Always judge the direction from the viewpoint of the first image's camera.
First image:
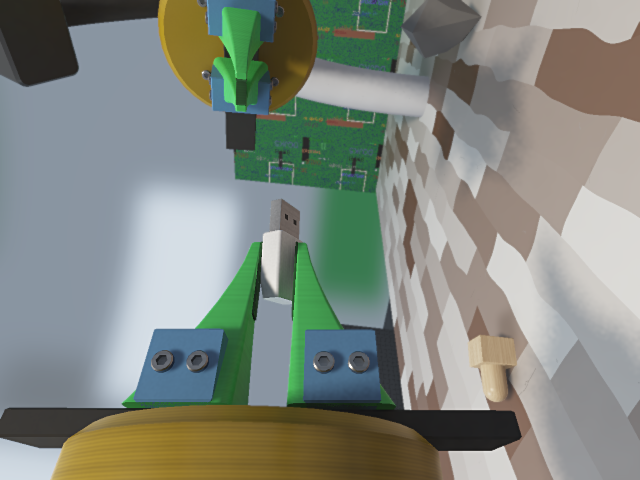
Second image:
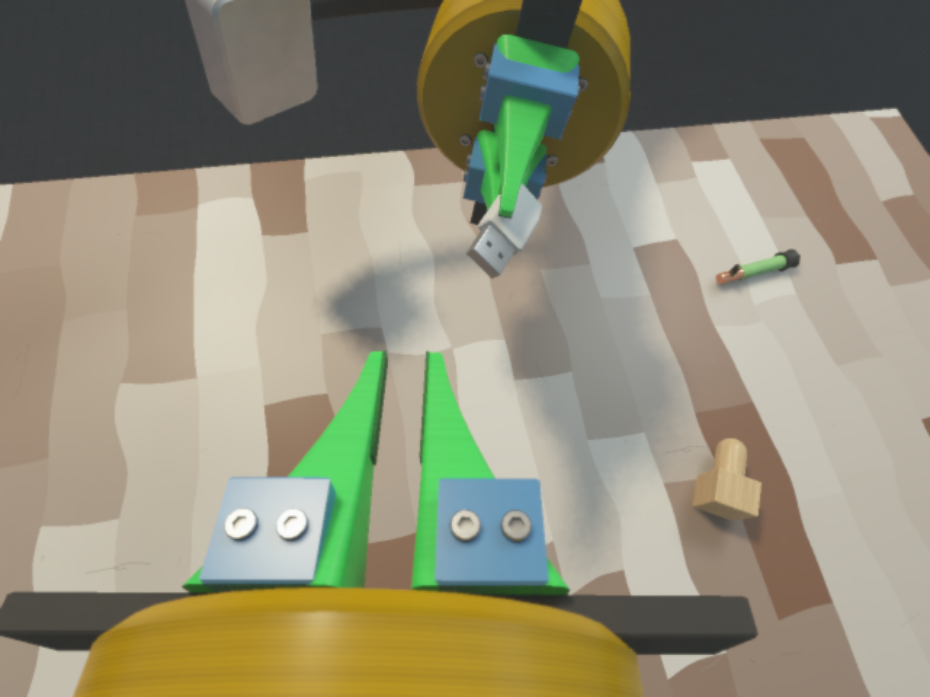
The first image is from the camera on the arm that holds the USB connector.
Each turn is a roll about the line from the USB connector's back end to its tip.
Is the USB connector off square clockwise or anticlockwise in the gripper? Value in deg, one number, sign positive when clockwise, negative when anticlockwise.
-29
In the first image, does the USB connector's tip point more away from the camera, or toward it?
away
